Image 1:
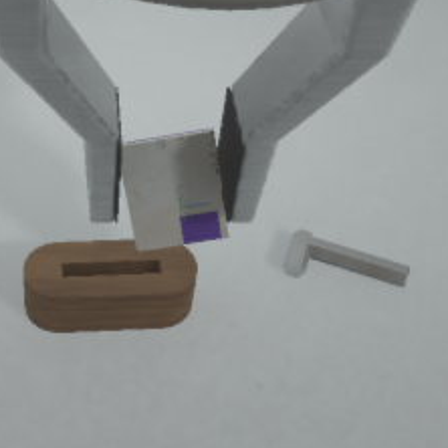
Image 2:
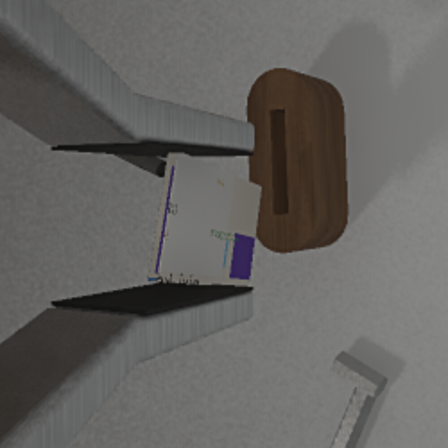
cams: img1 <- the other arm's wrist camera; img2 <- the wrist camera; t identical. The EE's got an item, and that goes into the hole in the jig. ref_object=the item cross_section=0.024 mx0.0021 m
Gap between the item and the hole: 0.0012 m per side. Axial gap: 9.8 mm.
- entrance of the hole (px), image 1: [111, 268]
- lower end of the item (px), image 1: [182, 242]
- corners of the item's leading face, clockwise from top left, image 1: [136, 247], [227, 233], [229, 238], [137, 252]
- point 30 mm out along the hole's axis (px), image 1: [115, 188]
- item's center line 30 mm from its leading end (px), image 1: [165, 144]
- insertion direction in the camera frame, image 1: [-0.02, 0.74, 0.67]
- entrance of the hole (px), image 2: [278, 161]
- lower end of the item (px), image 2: [251, 236]
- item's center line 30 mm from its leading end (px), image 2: [169, 216]
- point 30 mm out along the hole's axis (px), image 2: [179, 154]
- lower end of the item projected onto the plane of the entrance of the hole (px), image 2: [279, 233]
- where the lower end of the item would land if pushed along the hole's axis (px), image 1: [179, 267]
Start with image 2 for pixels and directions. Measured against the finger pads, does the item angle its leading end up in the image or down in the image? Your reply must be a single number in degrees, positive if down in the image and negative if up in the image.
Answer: 12
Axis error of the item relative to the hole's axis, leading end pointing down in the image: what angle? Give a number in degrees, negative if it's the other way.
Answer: 11
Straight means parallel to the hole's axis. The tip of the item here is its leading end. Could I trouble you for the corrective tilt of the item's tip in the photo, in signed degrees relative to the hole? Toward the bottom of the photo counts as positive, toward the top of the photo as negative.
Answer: -11°
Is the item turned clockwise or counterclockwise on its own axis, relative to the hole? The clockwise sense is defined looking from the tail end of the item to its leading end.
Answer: clockwise
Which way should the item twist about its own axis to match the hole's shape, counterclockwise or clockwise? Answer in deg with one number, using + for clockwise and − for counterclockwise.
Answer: -3
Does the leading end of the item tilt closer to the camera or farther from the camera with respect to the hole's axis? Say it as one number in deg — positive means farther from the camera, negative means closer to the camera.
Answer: 13
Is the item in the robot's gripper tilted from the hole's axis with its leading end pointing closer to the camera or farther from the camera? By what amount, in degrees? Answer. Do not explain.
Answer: farther, 13°
